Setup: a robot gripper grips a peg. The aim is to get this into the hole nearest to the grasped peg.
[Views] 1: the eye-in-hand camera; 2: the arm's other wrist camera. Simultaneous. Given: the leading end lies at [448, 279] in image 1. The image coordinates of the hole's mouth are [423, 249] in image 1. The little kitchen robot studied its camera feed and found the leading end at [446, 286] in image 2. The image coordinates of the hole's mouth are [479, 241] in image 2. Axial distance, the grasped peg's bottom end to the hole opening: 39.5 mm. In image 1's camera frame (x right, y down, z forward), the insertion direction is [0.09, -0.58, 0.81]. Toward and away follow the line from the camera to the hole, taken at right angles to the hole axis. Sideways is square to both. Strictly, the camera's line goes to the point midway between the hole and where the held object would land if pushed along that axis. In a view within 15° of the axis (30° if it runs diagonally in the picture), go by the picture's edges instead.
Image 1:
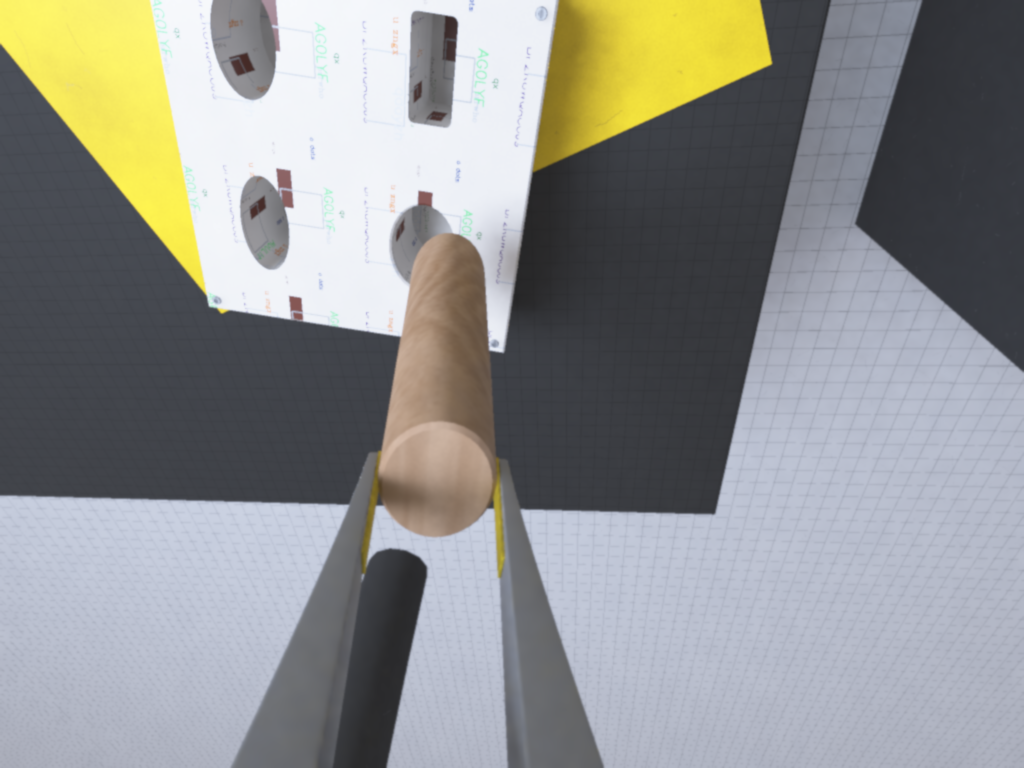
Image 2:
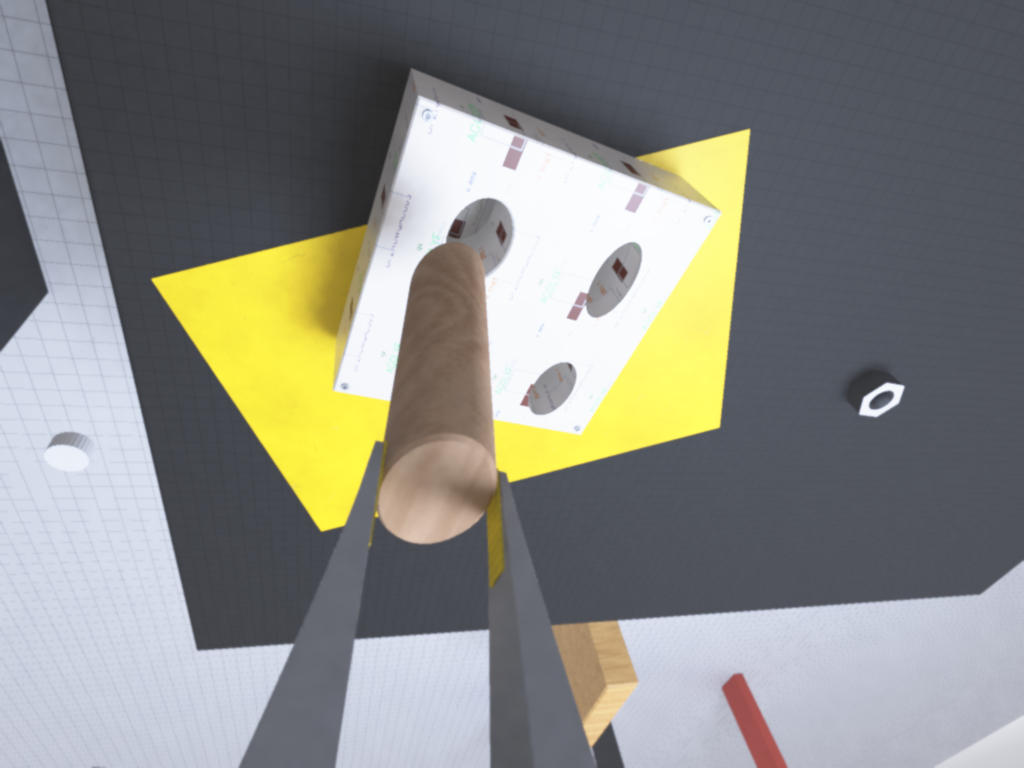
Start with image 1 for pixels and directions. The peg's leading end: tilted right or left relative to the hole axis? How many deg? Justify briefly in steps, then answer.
Leading end at [448, 279]
50 mm back along its center line: [444, 347]
If it were straight, that would be at [424, 344]
The difference has a component of 19.9 px right
At about 2.99 px/mm, that's 19.9 / 2.99 = 6.7 mm
Its tail end leans asin(6.7 / 50) = 8° that way, so its leading end points left
=> 8° left
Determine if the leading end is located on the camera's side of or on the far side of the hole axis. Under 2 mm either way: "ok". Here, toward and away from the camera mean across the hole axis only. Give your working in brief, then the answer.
Image 1: leading end at [448, 279], hole at [423, 249]
Image 2: leading end at [446, 286], hole at [479, 241]
Let g be the gap along the axis, d the offset away from image 1's camera, and s the offset to the right in image 1
s ≈ 15.1 mm
In image 1 it looks 5.7 mm out along the axis: 0.44 g + 0.9 d - 0.06 s = 5.7
In image 2 it looks 13.0 mm out along the axis: 0.46 g - 0.5 d - 0.73 s = 13.0
Solving: g = 39.3 mm, d = -11.9 mm
=> Camera's side
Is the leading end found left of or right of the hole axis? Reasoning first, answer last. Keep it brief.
Leading end at [448, 279], hole at [423, 249]
Gap along the axis ≈ 39.5 mm
Pushed straight in, it lands at [462, 242]
Its miss has a component of 33.0 px right
Scale that way ≈ 2.19 px/mm
Offset = 33.0 / 2.19 = 15.1 mm
=> Right
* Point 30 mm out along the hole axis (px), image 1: [409, 277]
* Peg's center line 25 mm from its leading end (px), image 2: [445, 317]
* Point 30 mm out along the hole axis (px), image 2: [489, 272]
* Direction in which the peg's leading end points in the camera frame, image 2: [-0.05, -0.60, 0.80]
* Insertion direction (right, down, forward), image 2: [-0.18, -0.63, 0.76]
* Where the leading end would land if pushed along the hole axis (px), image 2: [437, 243]
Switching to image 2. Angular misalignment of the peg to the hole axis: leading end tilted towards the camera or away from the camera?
Away
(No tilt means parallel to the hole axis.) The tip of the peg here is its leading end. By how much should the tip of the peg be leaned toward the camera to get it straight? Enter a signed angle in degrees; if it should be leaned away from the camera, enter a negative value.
5°
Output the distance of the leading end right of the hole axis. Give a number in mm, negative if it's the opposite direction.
-18.7
